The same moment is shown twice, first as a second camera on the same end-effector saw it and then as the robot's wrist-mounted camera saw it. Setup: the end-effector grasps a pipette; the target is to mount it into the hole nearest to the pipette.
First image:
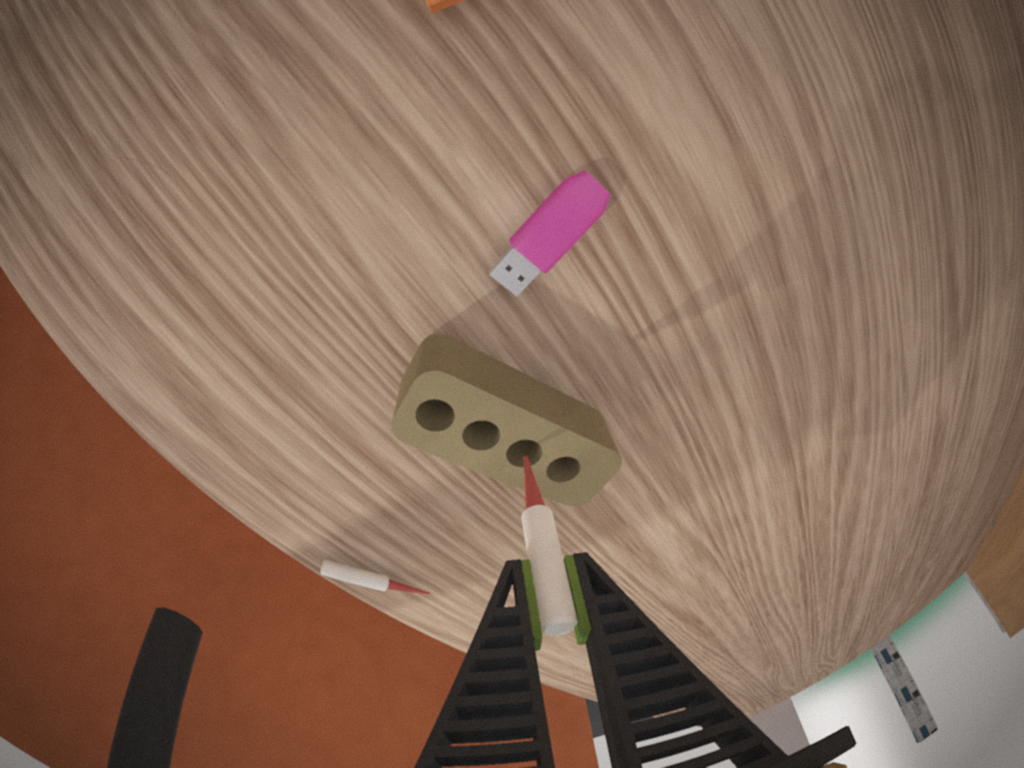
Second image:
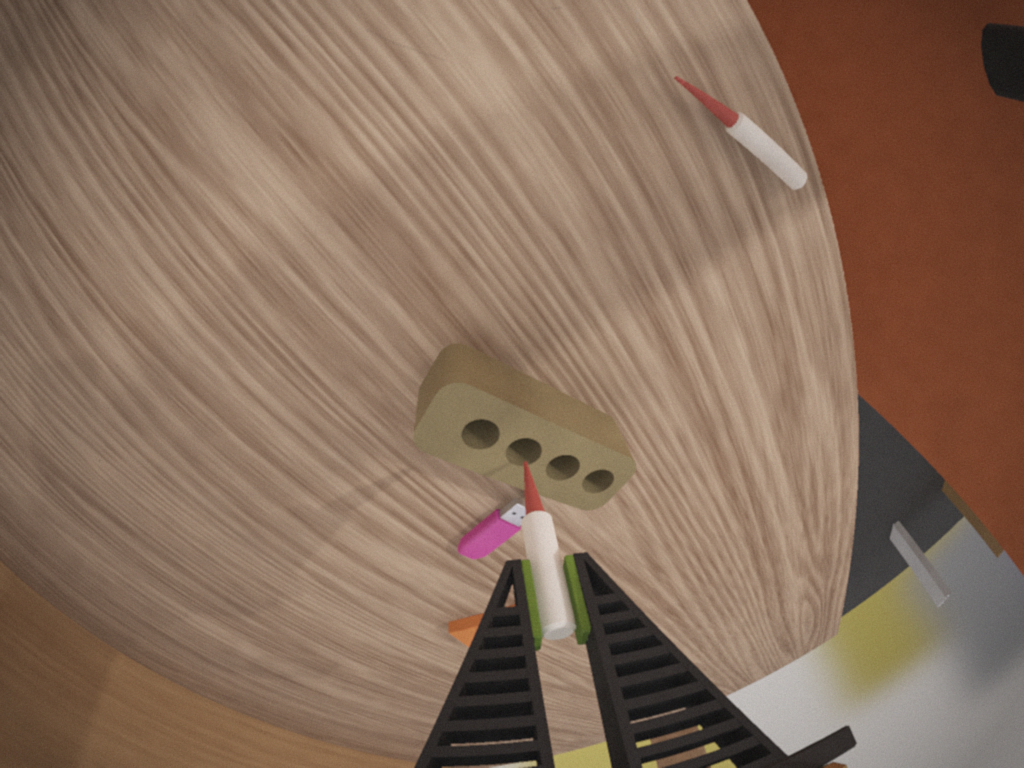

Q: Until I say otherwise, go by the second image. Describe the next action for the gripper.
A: It's lined up and straight, so slide it straight in.
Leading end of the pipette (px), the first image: (525, 457)
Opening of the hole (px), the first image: (524, 453)
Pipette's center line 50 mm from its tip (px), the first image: (550, 583)
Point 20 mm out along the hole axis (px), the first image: (532, 495)
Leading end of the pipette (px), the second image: (525, 462)
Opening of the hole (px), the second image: (523, 452)
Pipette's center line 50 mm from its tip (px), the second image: (549, 588)
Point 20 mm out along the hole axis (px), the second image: (532, 494)
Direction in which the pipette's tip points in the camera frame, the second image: [-0.10, -0.52, 0.85]
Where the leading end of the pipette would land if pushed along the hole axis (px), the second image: (523, 455)
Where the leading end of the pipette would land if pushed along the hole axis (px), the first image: (524, 450)
